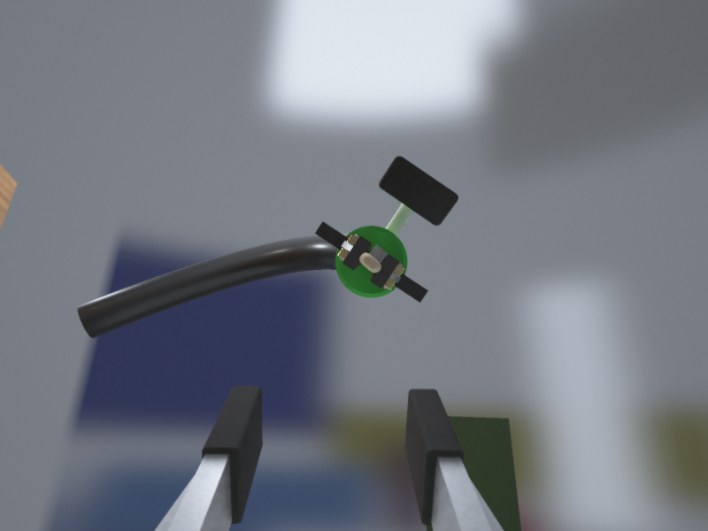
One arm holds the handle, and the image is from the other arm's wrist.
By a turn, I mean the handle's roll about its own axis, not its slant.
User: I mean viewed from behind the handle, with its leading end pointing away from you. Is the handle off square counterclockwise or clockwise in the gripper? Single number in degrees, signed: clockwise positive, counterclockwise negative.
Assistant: -6

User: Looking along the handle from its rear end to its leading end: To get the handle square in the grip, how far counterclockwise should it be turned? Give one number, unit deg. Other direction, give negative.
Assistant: -6

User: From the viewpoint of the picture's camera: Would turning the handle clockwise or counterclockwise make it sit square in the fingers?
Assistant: Counterclockwise
